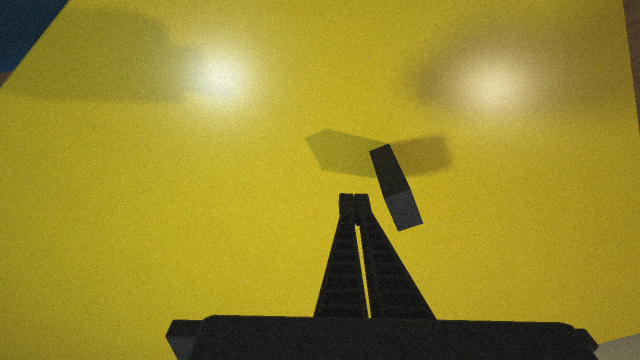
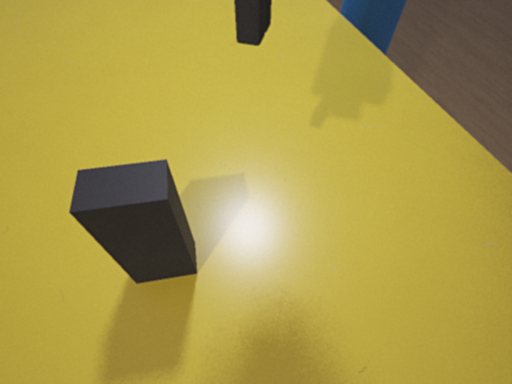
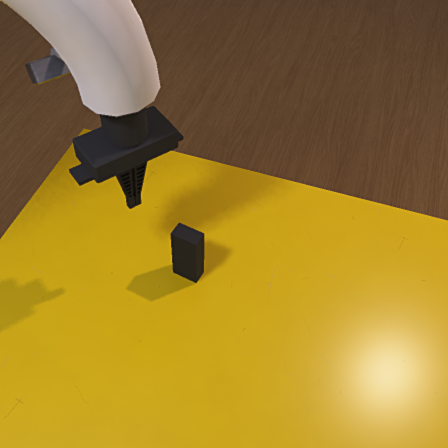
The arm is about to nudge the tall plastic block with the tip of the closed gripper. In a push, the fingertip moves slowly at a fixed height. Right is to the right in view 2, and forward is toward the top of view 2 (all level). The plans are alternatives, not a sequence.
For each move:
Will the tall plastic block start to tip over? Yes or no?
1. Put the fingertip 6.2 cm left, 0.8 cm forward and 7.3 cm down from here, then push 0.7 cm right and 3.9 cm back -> Yes
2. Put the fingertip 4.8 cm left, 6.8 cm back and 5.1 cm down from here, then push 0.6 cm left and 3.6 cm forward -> Yes
